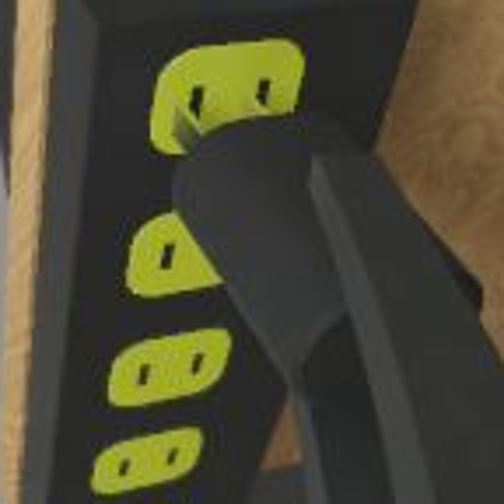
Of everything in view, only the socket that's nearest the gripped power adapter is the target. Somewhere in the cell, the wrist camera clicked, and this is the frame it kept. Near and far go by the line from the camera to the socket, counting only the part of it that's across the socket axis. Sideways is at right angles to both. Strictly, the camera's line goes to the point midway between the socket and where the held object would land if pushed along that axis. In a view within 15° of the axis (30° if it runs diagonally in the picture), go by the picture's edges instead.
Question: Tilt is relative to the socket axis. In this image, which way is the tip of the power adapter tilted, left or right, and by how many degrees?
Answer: Left, 4 degrees

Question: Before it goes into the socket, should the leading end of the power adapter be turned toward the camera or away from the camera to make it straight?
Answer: toward

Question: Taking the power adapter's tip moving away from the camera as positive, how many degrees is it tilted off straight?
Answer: 5°

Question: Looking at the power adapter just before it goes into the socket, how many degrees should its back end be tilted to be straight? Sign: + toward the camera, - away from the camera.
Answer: -5°

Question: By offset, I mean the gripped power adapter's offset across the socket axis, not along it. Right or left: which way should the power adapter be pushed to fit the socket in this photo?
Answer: It should be pushed to the right.

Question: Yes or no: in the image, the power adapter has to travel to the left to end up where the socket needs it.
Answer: No

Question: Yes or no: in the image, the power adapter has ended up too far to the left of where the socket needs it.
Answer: Yes
